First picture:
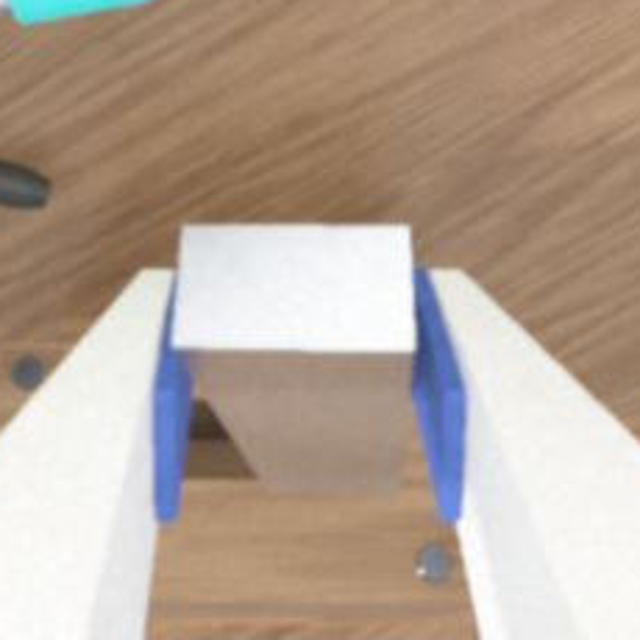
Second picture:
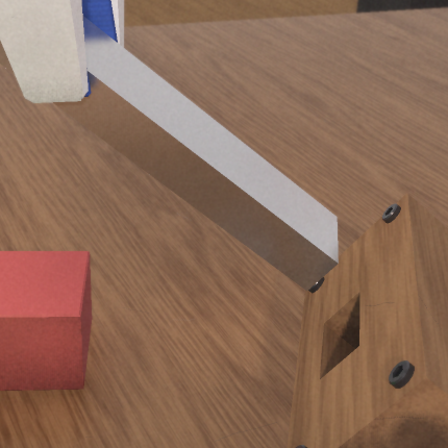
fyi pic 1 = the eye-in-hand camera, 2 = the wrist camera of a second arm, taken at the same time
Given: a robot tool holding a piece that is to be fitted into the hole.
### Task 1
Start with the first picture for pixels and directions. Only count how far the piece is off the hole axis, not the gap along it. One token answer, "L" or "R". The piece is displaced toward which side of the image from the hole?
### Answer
R
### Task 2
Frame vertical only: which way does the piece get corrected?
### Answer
Toward the top
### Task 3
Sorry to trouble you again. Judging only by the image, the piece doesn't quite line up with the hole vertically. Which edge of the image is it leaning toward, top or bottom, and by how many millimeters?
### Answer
Bottom, 4.9 mm
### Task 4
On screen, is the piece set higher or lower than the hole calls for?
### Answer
lower
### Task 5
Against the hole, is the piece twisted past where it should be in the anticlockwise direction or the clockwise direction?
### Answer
clockwise
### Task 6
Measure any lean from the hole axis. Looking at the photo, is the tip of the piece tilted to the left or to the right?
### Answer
To the right.
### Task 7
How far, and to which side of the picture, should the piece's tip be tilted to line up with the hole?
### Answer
5° to the left
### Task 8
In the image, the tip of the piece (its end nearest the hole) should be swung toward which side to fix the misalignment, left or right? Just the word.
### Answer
left
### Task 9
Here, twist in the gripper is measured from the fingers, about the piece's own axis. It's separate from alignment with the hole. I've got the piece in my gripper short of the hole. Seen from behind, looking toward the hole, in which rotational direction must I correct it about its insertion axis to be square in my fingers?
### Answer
Counter-clockwise
